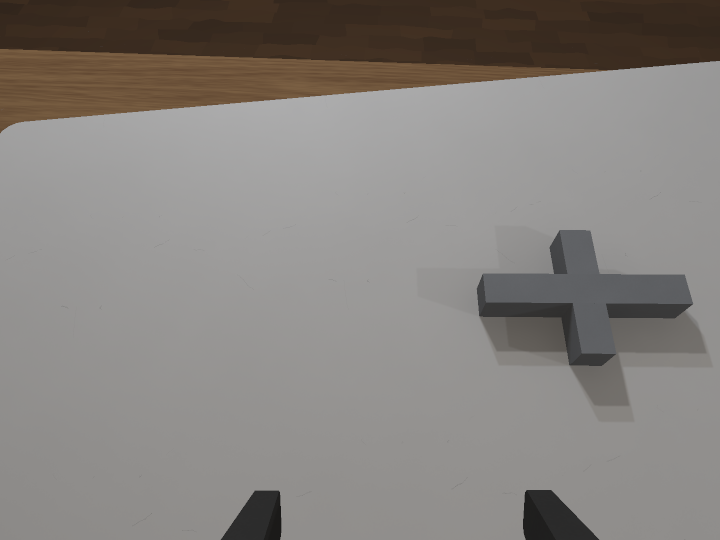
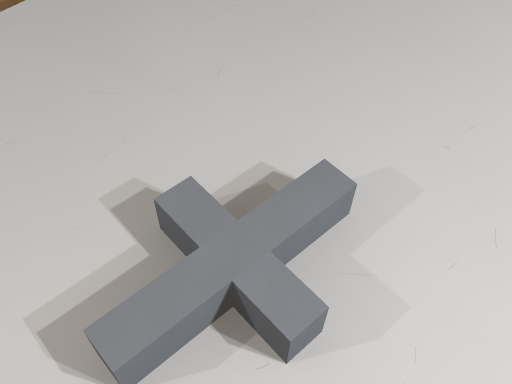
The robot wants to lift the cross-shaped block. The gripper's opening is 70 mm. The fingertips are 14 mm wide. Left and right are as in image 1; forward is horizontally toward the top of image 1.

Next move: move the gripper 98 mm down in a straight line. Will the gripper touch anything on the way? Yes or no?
No
